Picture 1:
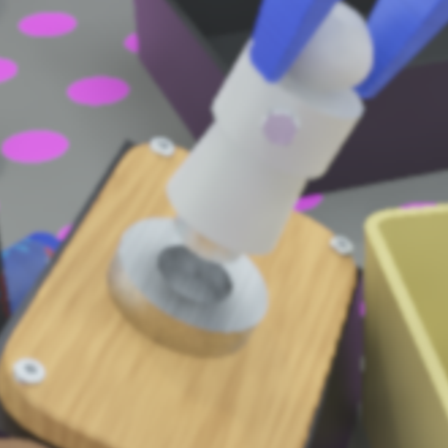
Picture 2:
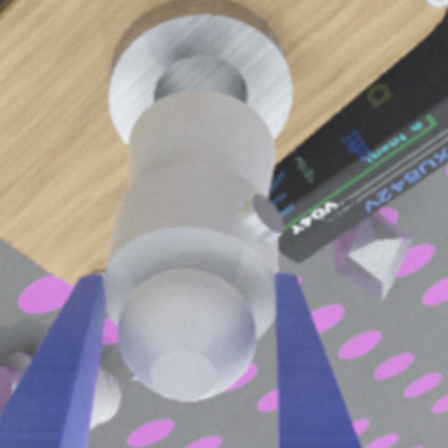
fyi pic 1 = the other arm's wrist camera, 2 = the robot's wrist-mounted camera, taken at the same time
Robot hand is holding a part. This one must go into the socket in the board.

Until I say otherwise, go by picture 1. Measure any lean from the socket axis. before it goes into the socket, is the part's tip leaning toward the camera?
yes

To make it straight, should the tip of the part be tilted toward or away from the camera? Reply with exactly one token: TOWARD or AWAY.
AWAY

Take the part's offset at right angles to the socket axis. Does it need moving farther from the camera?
No.

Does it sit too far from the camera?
Yes.

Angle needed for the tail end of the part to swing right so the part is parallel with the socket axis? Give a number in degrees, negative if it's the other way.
-2
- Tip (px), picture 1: [206, 240]
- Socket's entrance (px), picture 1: [195, 273]
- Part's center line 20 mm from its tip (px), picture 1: [260, 151]
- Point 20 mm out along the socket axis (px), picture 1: [241, 191]
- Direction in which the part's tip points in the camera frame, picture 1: [-0.51, 0.69, 0.51]
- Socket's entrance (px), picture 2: [200, 97]
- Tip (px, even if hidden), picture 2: [202, 129]
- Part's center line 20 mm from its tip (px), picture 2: [196, 213]
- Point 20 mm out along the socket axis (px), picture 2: [210, 168]
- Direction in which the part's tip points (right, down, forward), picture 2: [0.08, -0.48, 0.87]
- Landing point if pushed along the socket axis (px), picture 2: [199, 106]
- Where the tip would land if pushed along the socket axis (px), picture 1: [192, 267]
